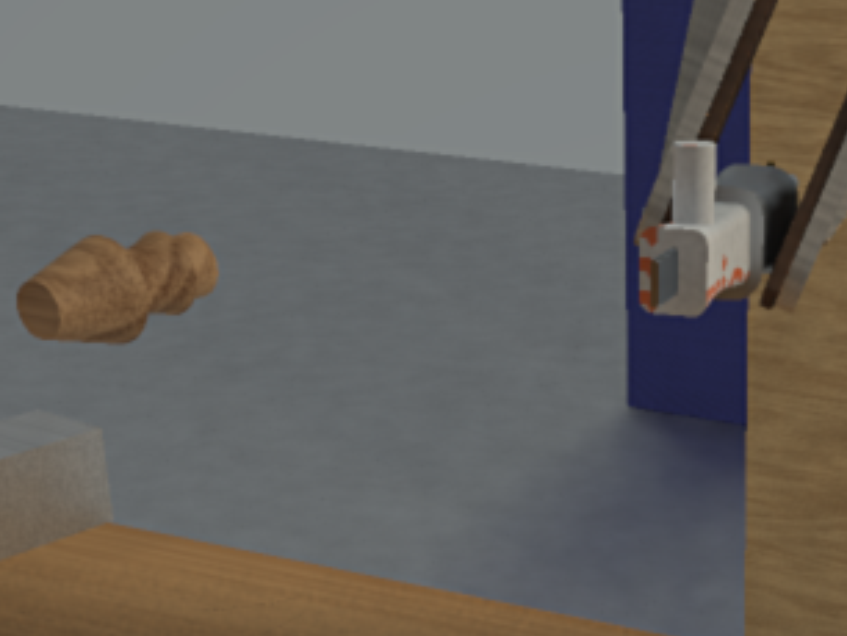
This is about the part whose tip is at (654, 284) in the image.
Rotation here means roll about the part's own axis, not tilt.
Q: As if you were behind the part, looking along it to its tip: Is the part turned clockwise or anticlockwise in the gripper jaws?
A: Clockwise

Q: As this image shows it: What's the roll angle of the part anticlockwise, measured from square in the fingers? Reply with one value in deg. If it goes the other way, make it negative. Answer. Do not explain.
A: 21.4

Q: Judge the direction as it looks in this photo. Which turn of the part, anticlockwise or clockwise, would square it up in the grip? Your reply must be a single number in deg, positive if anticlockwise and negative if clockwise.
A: -21.4
